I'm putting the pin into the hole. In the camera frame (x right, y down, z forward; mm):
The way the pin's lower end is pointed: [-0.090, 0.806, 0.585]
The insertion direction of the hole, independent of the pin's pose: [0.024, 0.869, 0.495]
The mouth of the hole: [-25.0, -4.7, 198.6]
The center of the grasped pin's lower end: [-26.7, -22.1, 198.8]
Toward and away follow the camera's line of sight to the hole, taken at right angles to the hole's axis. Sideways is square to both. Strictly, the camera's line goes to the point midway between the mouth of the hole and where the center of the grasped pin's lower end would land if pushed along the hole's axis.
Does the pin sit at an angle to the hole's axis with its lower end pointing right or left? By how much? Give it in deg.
Left, 5°
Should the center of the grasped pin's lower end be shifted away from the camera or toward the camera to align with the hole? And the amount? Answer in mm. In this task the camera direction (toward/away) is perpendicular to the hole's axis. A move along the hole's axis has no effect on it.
Toward, 9 mm
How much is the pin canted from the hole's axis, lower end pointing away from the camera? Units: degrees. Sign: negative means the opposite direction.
7
